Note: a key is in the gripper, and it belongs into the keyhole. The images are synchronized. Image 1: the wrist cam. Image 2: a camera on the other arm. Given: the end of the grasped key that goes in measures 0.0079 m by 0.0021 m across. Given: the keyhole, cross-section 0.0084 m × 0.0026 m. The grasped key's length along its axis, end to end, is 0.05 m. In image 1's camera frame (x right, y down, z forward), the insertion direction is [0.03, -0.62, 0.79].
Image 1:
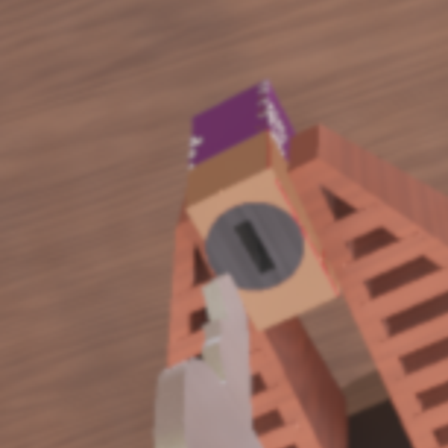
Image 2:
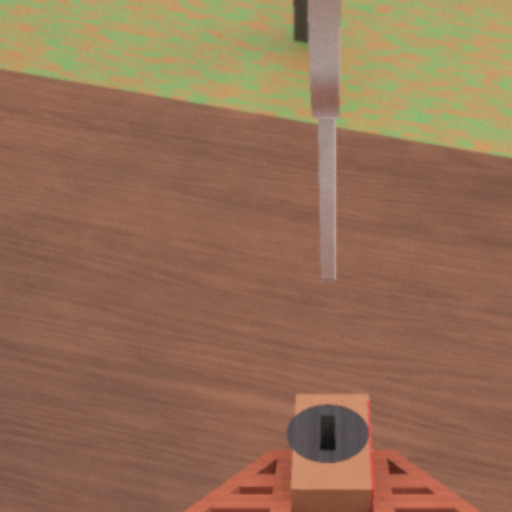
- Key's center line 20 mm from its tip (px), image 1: (226, 382)
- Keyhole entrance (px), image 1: (254, 247)
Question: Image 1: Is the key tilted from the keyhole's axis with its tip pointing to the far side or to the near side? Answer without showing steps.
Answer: Near side
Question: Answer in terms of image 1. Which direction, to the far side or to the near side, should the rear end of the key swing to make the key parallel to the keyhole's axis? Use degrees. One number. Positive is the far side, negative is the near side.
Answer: -2
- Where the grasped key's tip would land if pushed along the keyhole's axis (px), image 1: (226, 195)
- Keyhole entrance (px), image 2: (327, 432)
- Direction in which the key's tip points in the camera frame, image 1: [0.01, -0.65, 0.76]
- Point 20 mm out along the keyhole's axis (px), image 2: (327, 336)
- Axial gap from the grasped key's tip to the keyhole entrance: 24.0 mm
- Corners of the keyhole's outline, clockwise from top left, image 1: (232, 226), (249, 218), (276, 267), (260, 274)
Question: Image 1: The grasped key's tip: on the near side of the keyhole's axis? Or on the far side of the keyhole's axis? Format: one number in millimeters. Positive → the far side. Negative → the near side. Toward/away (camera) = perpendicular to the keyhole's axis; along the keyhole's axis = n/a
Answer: -7.9
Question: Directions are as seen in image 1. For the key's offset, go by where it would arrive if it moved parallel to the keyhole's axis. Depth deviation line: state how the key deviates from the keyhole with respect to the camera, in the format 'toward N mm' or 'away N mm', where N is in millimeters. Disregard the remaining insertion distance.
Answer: toward 7.9 mm
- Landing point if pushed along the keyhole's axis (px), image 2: (329, 397)
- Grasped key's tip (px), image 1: (224, 284)
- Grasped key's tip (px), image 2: (328, 279)
